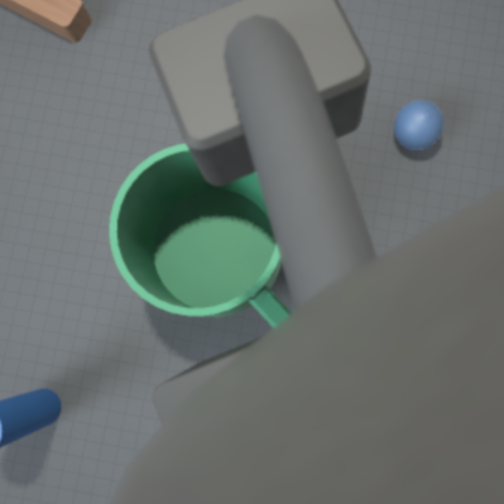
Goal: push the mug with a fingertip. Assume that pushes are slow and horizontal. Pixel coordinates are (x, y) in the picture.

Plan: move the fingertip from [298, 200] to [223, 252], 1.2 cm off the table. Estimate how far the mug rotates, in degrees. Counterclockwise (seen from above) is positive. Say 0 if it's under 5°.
0
